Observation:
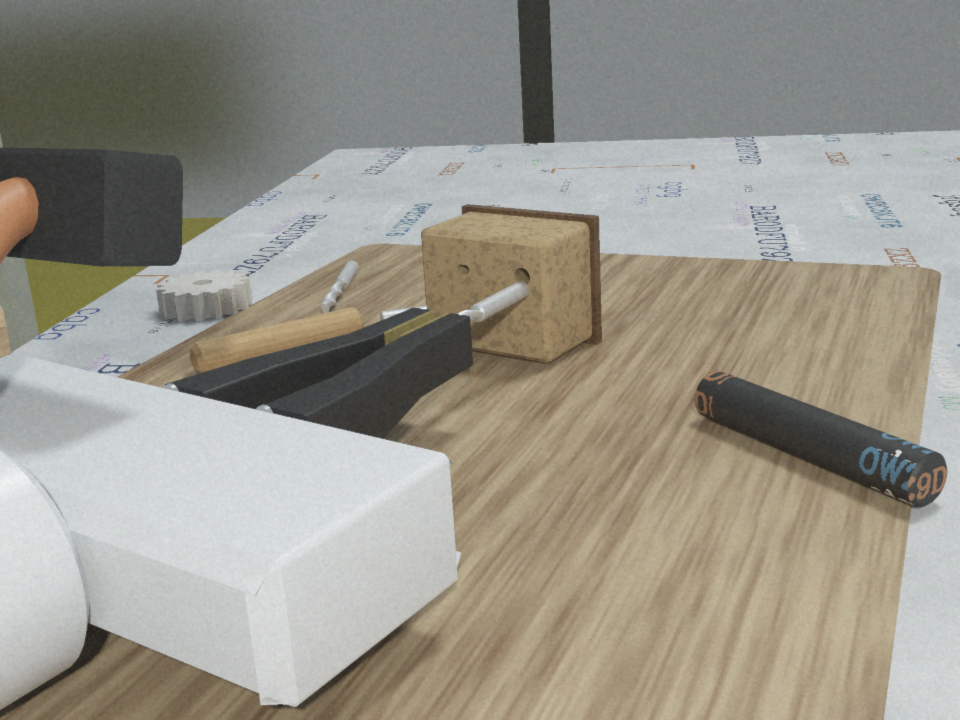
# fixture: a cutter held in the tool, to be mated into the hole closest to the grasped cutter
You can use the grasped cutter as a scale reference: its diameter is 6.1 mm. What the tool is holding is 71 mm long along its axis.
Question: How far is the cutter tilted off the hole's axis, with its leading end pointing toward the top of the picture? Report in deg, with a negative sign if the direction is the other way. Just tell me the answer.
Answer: 1
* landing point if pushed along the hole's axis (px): (524, 288)
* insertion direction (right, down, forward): [0.56, -0.31, 0.77]
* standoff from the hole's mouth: 0.0016 m
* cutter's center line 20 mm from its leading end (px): (494, 304)
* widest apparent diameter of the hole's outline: 18 px
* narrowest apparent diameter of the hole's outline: 15 px
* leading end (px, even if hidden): (522, 289)
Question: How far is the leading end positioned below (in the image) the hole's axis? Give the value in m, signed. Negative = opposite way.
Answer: 0.0041
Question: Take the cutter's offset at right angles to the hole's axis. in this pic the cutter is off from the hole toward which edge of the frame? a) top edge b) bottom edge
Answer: b
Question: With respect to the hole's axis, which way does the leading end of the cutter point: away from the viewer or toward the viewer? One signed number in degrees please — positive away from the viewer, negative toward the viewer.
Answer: 3
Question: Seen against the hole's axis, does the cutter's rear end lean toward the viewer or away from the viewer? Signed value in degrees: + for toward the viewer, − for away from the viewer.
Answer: 3
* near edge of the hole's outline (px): (528, 273)
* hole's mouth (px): (522, 276)
